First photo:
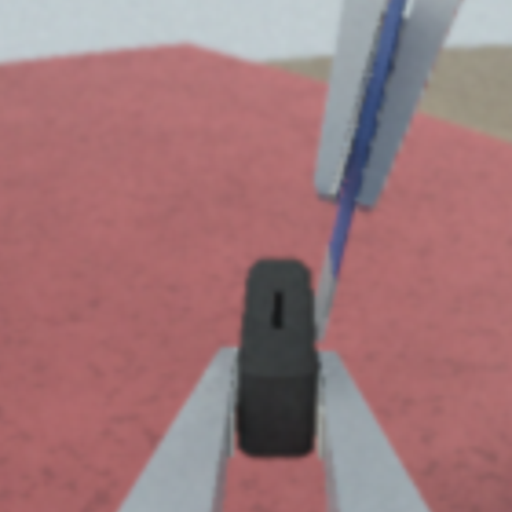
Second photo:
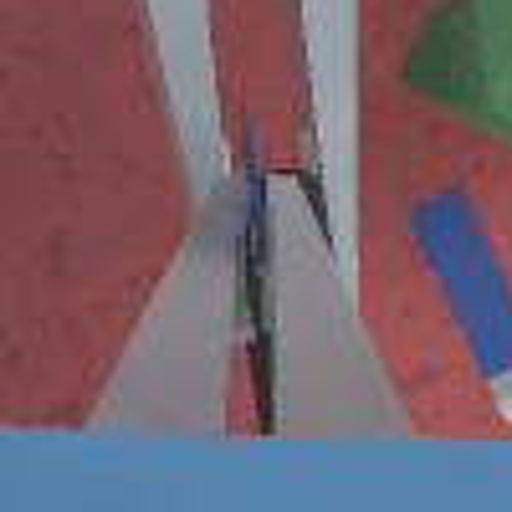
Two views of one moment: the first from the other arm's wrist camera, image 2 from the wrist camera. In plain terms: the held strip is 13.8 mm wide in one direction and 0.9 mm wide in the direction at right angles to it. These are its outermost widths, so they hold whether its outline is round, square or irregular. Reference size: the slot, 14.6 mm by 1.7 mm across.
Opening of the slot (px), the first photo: [278, 308]
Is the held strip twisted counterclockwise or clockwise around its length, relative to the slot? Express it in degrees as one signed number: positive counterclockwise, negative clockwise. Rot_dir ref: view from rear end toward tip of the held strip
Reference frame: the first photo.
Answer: 0
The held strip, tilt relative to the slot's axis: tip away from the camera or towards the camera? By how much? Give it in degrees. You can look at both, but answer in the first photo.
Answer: Towards, 1°
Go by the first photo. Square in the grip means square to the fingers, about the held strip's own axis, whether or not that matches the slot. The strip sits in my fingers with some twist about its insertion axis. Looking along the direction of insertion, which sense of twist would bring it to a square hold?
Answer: Clockwise
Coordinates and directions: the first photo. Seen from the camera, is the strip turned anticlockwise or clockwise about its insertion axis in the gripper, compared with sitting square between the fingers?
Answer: Anticlockwise
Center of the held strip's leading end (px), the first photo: [318, 322]
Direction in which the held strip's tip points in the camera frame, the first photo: [-0.24, 0.90, 0.36]
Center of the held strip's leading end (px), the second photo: [252, 226]
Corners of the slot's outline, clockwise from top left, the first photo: [274, 290], [284, 290], [283, 327], [272, 327]
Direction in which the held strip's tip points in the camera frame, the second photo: [-0.12, 0.16, 0.98]
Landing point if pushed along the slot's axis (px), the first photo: [317, 341]
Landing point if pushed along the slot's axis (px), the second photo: [248, 229]
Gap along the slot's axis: 3 mm
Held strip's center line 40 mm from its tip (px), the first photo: [382, 60]
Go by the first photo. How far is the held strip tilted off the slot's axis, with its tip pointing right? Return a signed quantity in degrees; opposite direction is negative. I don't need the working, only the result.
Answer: -10
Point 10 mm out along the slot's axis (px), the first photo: [280, 250]
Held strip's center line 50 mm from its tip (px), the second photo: [253, 168]
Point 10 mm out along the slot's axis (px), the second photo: [321, 303]
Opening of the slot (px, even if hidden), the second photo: [304, 309]
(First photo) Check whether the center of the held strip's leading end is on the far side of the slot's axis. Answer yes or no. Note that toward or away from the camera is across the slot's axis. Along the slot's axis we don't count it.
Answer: No
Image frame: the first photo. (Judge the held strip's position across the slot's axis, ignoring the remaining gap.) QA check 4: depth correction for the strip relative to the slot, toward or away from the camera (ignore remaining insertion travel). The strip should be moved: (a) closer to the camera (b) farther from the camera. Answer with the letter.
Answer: b
